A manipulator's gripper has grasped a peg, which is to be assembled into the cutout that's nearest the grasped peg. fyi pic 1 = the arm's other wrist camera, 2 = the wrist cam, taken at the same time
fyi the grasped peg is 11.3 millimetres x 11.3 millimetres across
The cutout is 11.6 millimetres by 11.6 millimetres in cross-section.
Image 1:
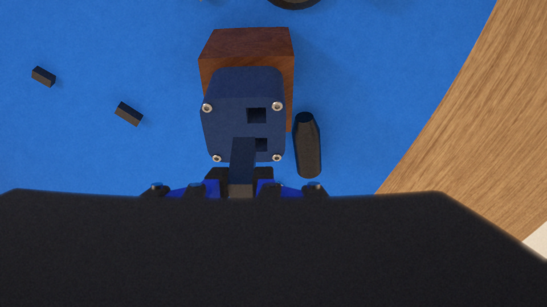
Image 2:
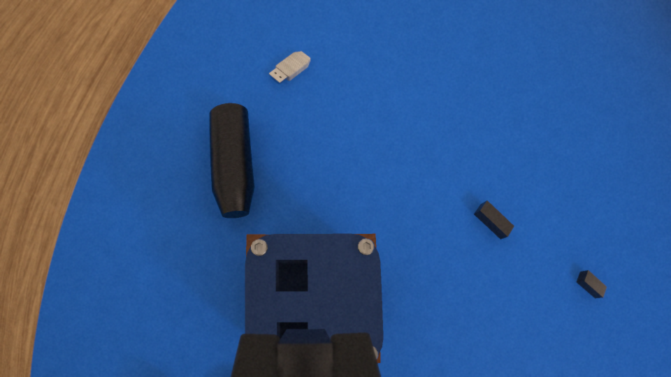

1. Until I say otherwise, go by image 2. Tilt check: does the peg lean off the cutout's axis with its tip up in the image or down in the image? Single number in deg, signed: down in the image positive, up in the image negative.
0
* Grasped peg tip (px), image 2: [306, 347]
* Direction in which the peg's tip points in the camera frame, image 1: [-0.02, -0.70, 0.72]
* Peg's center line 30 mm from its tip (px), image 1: [241, 190]
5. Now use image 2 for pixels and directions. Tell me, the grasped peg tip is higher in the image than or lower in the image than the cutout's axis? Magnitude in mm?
0 mm
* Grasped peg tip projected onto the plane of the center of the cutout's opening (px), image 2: [306, 337]
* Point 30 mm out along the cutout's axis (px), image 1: [254, 150]
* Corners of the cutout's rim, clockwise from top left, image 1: [245, 107], [265, 107], [266, 123], [247, 123]
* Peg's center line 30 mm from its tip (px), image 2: [305, 368]
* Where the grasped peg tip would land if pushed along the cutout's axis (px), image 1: [247, 115]
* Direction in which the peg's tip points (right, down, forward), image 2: [-0.08, 0.31, 0.95]
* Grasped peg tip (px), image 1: [244, 145]
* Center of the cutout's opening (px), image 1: [256, 115]
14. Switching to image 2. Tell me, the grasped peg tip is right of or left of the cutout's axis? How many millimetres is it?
Right, 5 mm
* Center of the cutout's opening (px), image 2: [292, 337]
